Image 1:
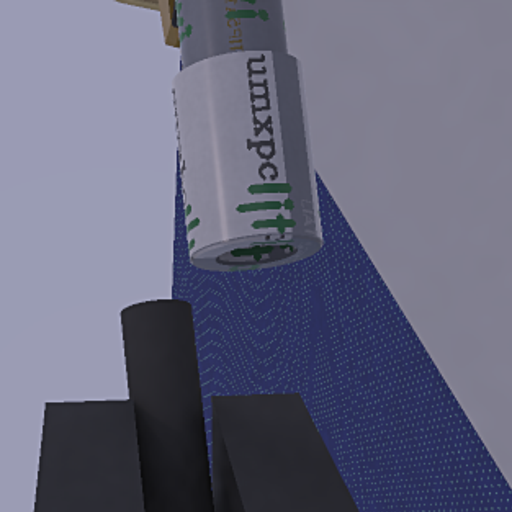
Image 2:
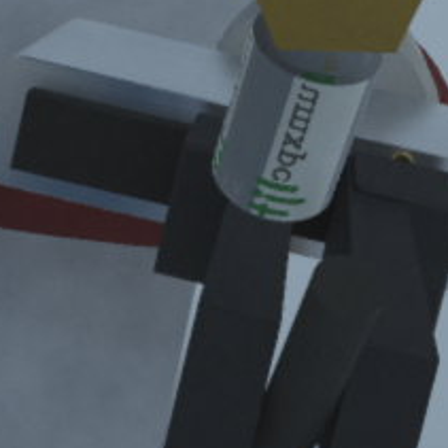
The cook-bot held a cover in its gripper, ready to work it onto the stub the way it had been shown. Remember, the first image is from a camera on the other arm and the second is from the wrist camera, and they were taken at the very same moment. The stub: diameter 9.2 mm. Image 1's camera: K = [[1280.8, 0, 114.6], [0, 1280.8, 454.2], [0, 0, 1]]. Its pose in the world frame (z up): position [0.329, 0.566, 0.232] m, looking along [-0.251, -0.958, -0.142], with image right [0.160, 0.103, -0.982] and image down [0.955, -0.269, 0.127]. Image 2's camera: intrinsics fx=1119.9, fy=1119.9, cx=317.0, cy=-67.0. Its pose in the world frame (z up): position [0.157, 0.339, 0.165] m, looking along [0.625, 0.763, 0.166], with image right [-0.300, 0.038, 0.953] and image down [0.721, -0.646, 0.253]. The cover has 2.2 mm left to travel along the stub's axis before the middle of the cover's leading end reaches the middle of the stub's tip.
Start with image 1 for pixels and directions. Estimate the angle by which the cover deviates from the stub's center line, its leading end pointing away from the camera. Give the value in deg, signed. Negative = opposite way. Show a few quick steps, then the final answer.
Leading end at (256, 255)
30 mm back along its center line: (229, 13)
If it were straight, that would be at (228, 22)
The difference has a component of 9.6 px nearer to the camera
At about 4.02 px/mm, that's 9.6 / 4.02 = 2.4 mm
Its rear end leans asin(2.4 / 30) = 5° that way, so its leading end points further from the camera
=> 5
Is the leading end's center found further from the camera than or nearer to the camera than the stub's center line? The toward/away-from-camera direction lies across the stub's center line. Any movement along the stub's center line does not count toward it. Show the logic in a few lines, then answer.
Image 1: leading end at (256, 255), stub at (155, 309)
Image 2: leading end at (272, 176), stub at (348, 286)
Let g be the gap along the axis, d the offset away from image 1's camera, and s the offset to the right in image 1
s ≈ 13.1 mm
In image 1 it looks 5.1 mm out along the axis: 0.96 g - 0.27 d + 0.01 s = 5.1
In image 2 it looks 8.1 mm out along the axis: 0.65 g - 0.76 d - 0.1 s = 8.1
Solving: g = 2.2 mm, d = -10.5 mm
=> Nearer
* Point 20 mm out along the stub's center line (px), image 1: (140, 162)
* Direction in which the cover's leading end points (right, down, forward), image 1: [0.10, 0.99, -0.09]
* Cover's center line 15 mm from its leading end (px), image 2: (302, 86)
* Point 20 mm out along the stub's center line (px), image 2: (396, 174)
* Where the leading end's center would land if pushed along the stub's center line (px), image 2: (268, 188)
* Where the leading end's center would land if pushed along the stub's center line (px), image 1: (258, 273)
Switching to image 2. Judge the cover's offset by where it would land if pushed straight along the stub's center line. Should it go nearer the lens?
Yes
